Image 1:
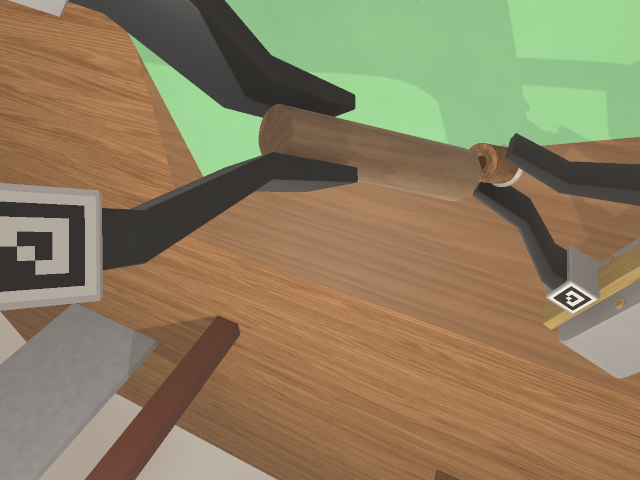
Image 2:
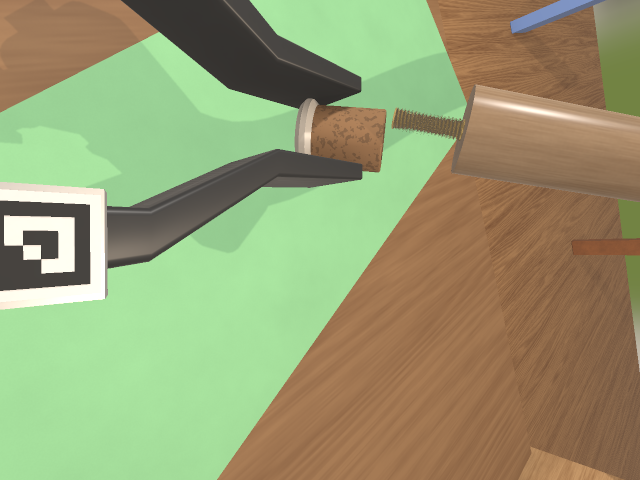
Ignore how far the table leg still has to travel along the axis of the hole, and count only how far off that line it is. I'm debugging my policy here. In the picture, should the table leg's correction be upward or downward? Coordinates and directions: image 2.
Downward
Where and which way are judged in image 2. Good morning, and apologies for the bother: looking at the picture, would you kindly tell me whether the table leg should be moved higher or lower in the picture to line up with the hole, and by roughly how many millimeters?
Lower, by 6.6 mm
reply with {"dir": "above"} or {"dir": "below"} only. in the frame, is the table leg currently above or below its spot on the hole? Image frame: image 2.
{"dir": "above"}
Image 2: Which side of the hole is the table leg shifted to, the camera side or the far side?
The camera side, 4.1 mm.
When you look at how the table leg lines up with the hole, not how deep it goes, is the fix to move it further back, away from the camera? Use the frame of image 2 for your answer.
Yes
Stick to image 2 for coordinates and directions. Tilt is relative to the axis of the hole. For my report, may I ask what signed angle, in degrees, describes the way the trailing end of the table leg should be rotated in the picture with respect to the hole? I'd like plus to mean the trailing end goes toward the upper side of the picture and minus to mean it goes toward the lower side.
+6°
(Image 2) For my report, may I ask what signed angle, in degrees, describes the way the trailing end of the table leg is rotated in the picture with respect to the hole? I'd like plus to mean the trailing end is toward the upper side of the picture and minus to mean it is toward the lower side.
-6°
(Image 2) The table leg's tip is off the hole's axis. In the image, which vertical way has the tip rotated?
Up
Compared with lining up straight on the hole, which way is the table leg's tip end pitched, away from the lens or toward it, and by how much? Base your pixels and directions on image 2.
Away from the lens, 5°
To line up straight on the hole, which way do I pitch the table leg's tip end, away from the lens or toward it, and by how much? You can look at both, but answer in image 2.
Toward the lens, 5°
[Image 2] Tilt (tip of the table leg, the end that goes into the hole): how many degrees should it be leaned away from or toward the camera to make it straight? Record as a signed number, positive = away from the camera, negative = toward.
-5°
